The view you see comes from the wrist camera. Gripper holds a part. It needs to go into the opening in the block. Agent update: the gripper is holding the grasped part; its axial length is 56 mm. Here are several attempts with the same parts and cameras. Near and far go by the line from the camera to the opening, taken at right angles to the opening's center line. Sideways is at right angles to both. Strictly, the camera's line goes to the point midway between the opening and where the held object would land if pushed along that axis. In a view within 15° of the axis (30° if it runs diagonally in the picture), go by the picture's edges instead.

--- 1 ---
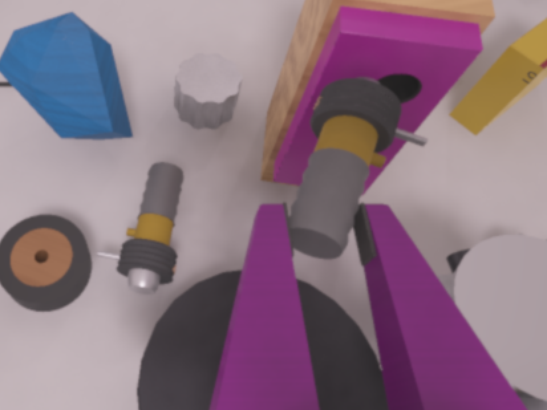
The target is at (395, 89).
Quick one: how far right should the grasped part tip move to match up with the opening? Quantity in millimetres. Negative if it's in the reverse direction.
8.5
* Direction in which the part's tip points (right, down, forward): [0.43, -0.80, 0.42]
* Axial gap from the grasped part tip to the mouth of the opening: 1.7 mm

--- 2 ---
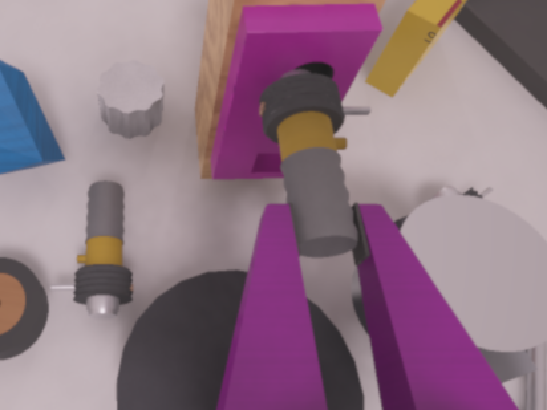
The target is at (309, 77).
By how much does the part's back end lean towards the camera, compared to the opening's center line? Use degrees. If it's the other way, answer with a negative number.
2
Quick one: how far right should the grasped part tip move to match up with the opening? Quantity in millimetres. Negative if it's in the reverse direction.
4.4
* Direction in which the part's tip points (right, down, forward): [0.00, -0.88, 0.48]
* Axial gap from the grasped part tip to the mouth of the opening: 0.3 mm

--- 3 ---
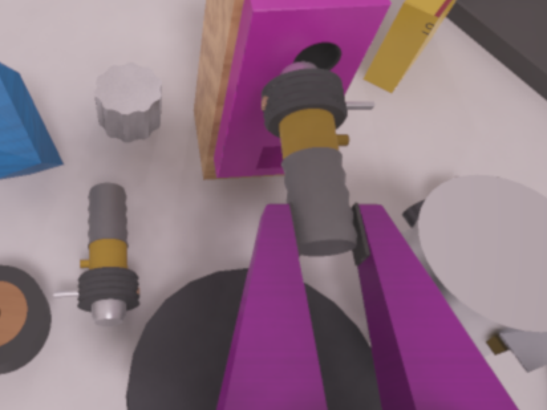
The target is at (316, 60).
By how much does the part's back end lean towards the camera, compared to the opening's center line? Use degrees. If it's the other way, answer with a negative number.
-4
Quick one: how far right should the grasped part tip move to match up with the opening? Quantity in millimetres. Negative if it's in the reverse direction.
6.1
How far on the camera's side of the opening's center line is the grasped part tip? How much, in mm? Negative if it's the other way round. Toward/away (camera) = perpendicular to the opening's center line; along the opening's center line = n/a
-0.1
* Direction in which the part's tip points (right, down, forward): [0.00, -0.91, 0.41]
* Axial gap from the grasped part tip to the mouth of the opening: 2.2 mm

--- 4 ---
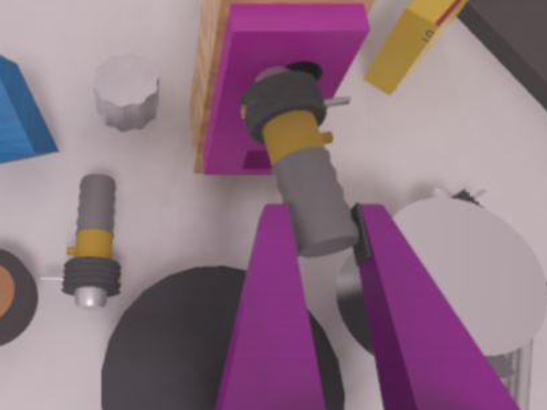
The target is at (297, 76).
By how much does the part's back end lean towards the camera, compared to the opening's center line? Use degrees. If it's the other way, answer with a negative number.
-3
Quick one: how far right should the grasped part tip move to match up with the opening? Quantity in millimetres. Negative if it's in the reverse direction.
7.6
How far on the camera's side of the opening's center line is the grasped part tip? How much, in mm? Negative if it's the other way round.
3.3
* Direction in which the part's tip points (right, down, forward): [-0.16, -0.89, 0.43]
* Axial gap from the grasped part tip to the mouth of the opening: 1.0 mm

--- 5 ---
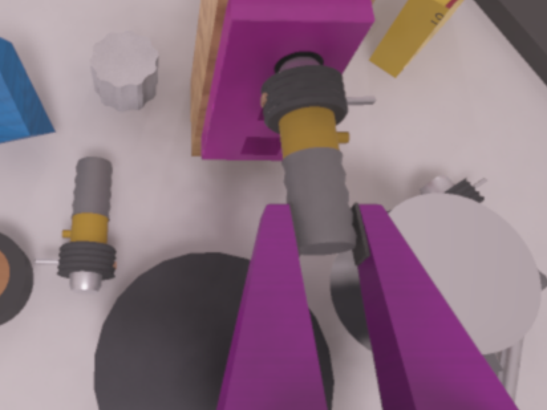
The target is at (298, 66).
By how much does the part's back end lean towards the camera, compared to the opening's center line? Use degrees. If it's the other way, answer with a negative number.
-2
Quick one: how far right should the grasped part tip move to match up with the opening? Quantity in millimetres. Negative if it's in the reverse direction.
0.0
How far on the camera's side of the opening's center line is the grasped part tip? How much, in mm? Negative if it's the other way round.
0.0
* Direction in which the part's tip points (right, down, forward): [-0.01, -0.94, 0.35]
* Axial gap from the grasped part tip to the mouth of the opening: 0.4 mm

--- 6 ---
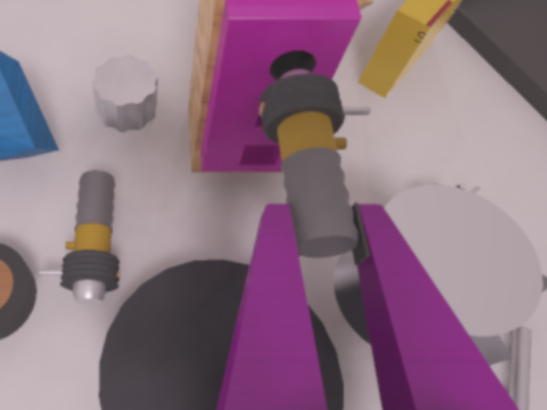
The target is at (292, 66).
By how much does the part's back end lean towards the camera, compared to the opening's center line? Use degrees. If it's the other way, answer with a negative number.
0
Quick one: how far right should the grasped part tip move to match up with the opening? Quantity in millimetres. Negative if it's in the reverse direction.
0.0
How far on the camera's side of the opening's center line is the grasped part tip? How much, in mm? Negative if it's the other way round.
0.0
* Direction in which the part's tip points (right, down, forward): [0.00, -0.88, 0.48]
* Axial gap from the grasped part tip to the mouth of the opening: 6.0 mm

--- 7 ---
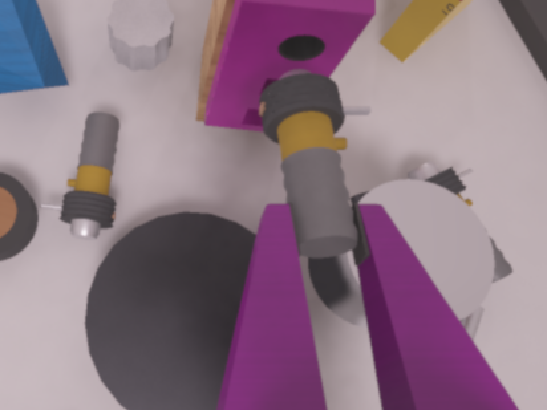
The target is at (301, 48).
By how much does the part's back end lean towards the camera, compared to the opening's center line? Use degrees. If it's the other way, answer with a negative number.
10
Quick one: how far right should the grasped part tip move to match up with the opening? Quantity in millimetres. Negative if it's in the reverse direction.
1.6
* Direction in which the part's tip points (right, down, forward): [0.00, -0.88, 0.48]
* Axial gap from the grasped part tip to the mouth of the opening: 11.9 mm

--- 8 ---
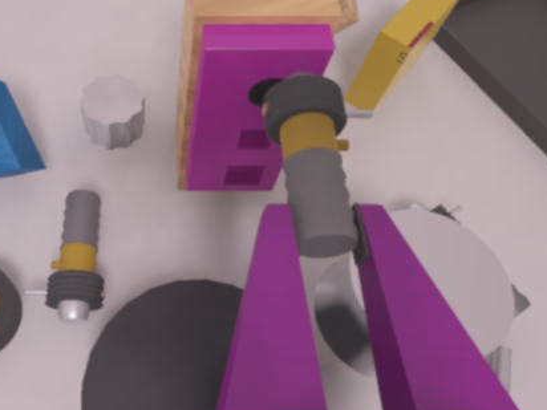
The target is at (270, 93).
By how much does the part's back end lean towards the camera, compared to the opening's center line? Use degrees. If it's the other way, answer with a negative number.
1
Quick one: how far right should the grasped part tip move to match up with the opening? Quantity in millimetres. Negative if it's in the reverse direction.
-9.1
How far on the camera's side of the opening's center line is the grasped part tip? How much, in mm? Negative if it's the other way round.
2.2
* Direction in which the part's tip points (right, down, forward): [0.03, -0.86, 0.50]
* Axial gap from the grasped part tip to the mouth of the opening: 0.3 mm
